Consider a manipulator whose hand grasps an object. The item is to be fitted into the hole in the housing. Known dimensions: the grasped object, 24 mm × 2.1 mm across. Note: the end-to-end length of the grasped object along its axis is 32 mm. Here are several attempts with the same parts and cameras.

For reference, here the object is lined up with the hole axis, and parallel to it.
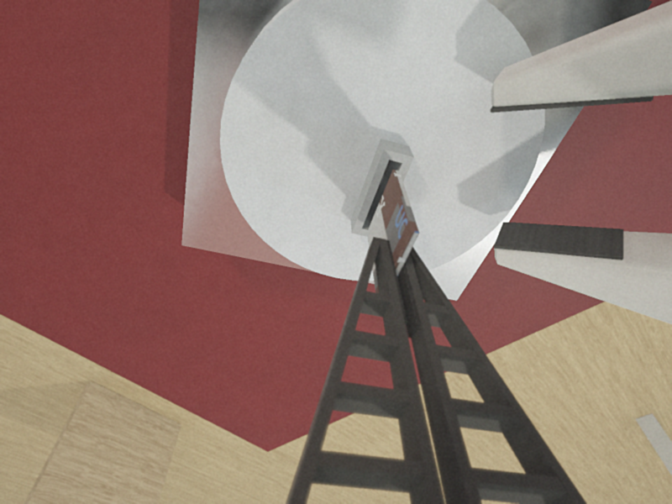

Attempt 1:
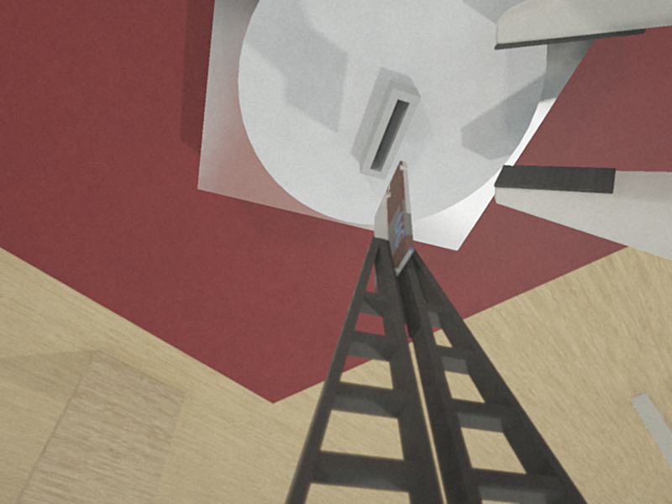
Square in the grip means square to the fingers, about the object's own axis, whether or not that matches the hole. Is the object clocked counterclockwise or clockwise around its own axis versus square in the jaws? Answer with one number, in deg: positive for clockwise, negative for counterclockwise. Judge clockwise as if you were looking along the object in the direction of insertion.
-3
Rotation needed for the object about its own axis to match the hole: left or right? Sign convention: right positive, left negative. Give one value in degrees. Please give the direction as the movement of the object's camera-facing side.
3
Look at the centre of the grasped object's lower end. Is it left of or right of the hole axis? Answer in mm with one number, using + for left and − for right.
3
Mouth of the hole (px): [388, 137]

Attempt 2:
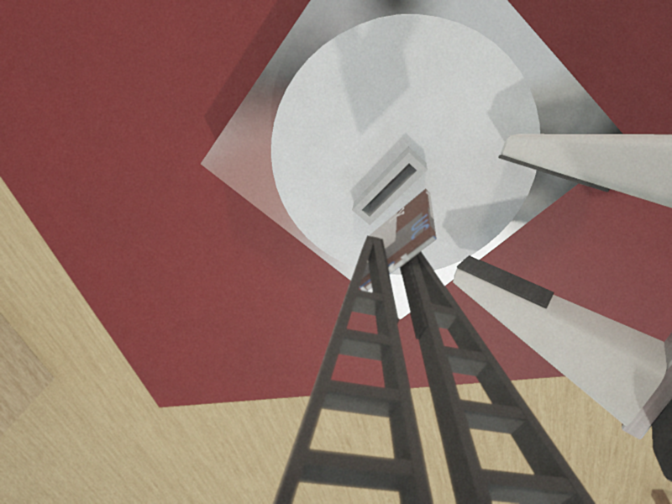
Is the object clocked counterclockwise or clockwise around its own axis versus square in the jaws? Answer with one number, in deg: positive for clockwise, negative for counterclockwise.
28
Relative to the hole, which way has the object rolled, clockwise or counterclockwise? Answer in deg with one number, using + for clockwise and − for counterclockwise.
4
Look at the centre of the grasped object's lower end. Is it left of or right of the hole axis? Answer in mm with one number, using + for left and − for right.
-4
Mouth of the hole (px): [388, 190]

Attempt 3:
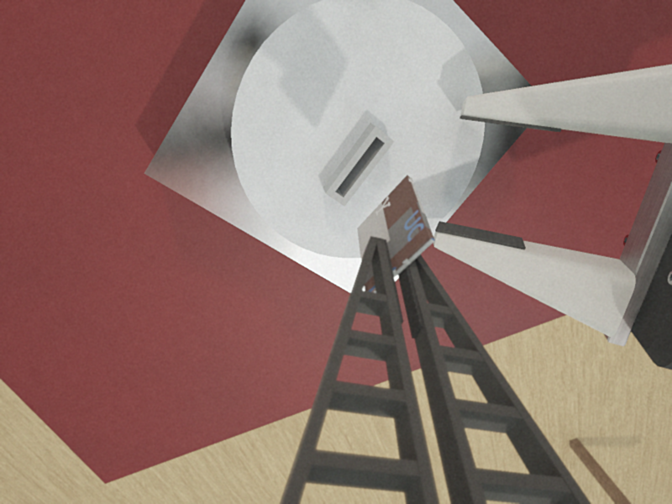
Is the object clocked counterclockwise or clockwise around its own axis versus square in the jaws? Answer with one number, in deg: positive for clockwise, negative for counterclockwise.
21
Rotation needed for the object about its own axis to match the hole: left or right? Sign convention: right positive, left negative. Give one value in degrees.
2
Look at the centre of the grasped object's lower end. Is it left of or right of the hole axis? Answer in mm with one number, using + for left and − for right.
0
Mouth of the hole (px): [359, 167]

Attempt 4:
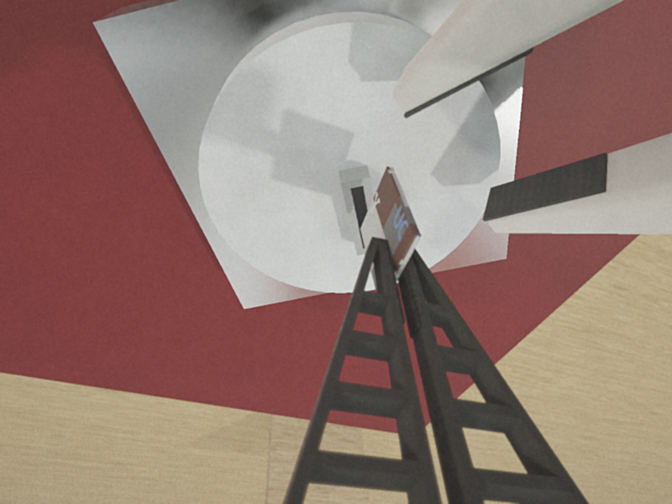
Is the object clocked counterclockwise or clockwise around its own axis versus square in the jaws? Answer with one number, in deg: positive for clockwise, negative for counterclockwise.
0
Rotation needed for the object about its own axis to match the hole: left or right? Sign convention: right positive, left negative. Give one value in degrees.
-28
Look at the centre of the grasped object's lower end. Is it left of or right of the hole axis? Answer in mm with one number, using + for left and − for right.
-5
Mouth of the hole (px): [363, 219]

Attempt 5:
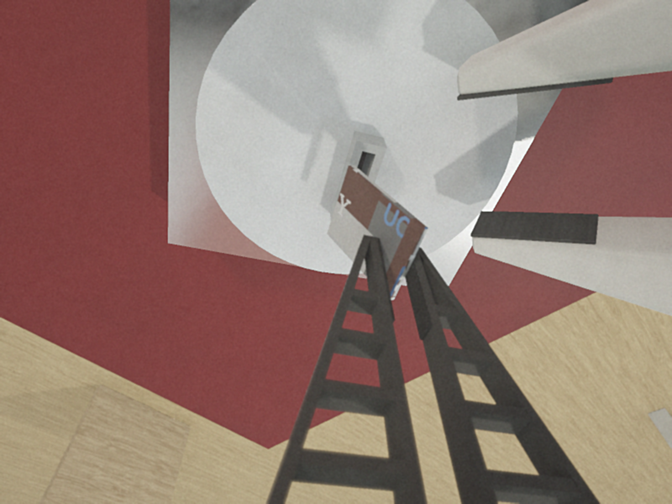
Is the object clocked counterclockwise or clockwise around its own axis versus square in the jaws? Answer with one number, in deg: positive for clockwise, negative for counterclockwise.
-1
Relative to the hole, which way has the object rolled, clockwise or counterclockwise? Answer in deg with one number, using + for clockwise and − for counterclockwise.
2
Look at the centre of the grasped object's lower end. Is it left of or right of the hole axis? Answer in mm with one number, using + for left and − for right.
6
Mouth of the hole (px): [357, 189]

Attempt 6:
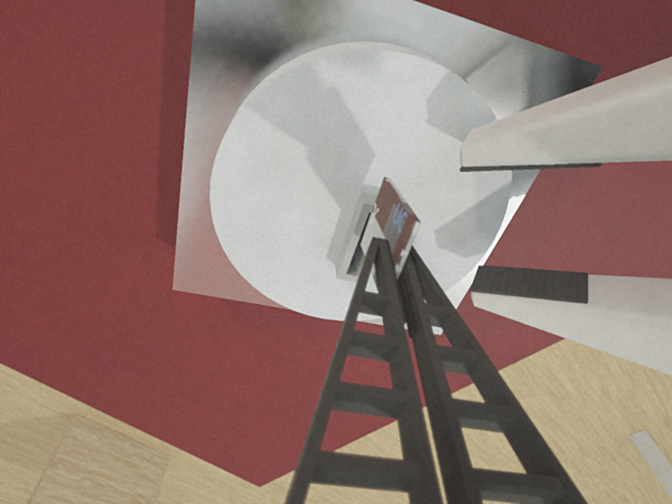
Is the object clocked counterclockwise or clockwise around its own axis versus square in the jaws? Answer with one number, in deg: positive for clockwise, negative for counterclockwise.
0
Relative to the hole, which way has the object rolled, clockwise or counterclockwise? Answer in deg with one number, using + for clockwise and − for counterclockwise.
0
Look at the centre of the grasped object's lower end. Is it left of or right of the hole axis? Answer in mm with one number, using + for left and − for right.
-6
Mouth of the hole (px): [362, 245]

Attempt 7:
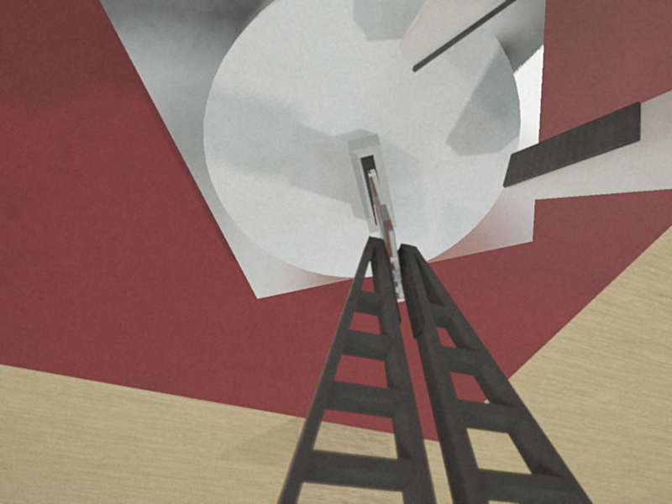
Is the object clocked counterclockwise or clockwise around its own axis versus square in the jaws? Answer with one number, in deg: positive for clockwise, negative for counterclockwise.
-28
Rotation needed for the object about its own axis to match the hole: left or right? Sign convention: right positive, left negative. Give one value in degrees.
-2
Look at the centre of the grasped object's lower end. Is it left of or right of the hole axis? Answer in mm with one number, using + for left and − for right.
0
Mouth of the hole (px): [374, 192]
